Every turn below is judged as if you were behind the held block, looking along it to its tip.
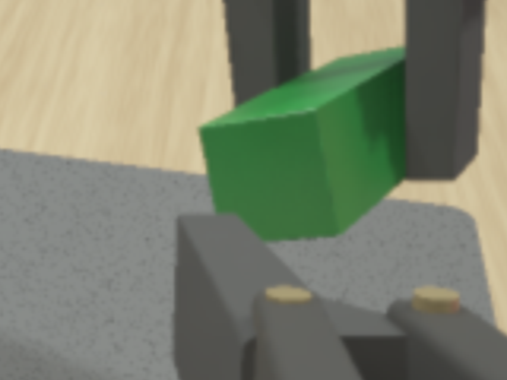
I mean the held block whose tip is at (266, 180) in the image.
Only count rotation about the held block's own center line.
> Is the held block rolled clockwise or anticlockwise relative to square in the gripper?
Clockwise
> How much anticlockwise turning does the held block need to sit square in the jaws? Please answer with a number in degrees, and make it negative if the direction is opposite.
8.7
